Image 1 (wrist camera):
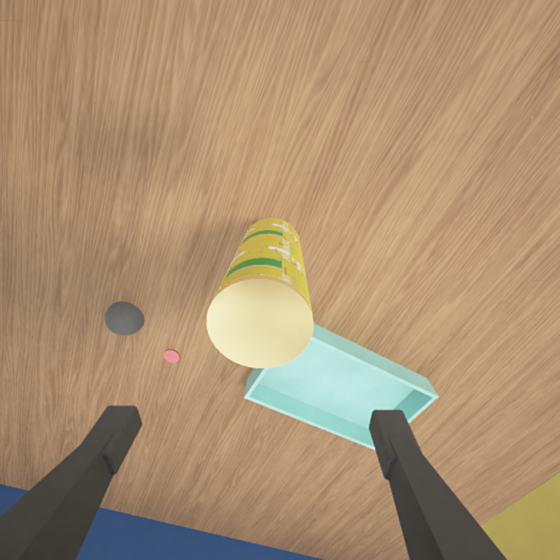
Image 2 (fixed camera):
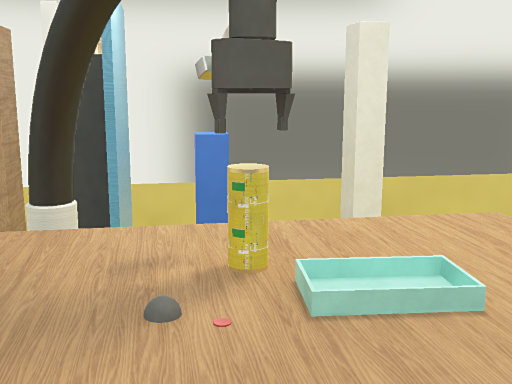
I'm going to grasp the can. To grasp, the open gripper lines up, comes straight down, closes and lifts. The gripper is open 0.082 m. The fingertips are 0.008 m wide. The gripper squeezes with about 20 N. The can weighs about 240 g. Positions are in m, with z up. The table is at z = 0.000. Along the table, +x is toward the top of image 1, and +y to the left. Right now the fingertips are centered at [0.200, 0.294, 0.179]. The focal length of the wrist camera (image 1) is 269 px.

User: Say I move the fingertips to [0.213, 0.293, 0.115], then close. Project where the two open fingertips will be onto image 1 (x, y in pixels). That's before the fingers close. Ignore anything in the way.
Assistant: [193, 297] and [341, 299]

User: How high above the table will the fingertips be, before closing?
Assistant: 0.115 m

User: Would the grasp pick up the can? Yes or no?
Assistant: Yes

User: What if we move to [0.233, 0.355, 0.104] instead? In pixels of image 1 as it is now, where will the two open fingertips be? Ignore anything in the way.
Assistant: [83, 256] and [228, 257]

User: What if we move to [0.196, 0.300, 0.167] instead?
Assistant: [140, 396] and [344, 399]

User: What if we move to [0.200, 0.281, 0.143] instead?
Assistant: [202, 350] and [374, 352]

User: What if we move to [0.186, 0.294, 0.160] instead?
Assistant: [168, 399] and [352, 402]
